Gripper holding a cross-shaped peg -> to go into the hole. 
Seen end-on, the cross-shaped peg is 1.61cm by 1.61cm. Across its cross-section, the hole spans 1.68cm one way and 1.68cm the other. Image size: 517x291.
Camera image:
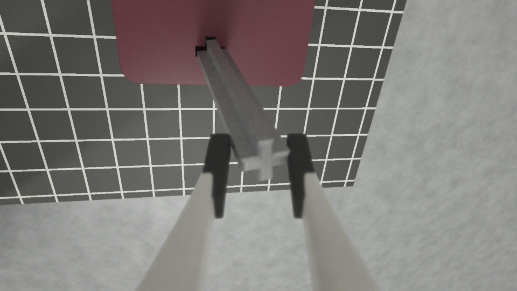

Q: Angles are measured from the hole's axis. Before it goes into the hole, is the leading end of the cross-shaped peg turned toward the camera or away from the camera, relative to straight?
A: toward

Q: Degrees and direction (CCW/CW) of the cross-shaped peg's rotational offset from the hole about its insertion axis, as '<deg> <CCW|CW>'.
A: 6 CCW

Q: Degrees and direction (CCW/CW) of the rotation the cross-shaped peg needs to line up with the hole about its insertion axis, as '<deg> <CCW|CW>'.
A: 6 CW

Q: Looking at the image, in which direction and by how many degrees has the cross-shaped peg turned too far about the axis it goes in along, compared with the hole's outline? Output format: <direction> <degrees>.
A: counterclockwise 6

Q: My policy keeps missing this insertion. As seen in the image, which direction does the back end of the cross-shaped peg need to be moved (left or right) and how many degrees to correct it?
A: Left, 6 degrees

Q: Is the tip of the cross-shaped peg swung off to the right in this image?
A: No.
